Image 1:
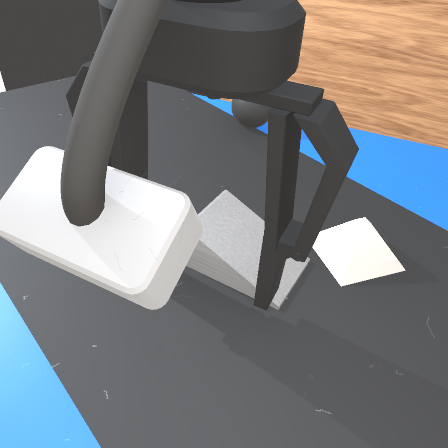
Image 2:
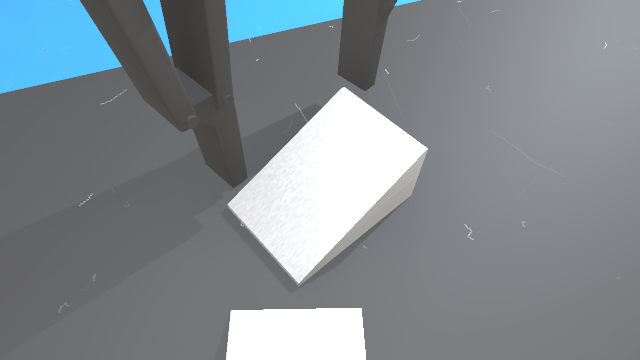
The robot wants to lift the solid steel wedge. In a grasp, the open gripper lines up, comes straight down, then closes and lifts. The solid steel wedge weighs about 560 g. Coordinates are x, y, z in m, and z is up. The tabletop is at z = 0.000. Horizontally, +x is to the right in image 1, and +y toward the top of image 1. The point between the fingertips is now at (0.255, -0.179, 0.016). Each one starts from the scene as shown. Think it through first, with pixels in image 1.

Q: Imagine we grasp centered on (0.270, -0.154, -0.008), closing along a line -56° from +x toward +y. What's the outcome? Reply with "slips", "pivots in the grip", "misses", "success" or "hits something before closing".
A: Open fingertips: (191, 237) and (256, 308)
Their height above the table: -0.008 m
Way in: a finger hits the solid steel wedge at (259, 290).
Answer: hits something before closing

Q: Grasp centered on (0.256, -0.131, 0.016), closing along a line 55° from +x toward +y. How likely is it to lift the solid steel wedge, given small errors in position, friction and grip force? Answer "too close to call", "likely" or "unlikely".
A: Open fingertips: (166, 254) and (235, 196)
Their height above the table: 0.016 m
Way in: clear.
The fingers overlap it by 0.018 m from their tips.
Width at the pads: 0.051 m
Once gripped, the pads press on it head-on.
Weight: about 560 g
Center of mass: (236, 245), 0.025 m horizontally from the middle of where it's gripped
The pads can hold that.
Answer: likely

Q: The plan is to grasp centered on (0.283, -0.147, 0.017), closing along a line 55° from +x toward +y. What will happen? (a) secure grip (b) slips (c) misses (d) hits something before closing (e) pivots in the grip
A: Open fingertips: (205, 271) and (270, 208)
Their height above the table: 0.017 m
Way in: clear.
The fingers overlap it by 0.011 m from their tips.
Width at the pads: 0.052 m
Once gripped, the pads press on it head-on.
Weight: about 560 g
Center of mass: (236, 245), 0.001 m horizontally from the middle of where it's gripped
The pads can hold that.
Answer: a

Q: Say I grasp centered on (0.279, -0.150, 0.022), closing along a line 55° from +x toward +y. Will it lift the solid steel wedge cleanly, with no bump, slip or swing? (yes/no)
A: Open fingertips: (199, 269) and (267, 206)
Their height above the table: 0.022 m
Way in: clear.
The fingers overlap it by 0.007 m from their tips.
Width at the pads: 0.052 m
Once gripped, the pads press on it about 5° from head-on.
Weight: about 560 g
Center of mass: (236, 245), 0.004 m horizontally from the middle of where it's gripped
The pads can hold that.
Answer: yes
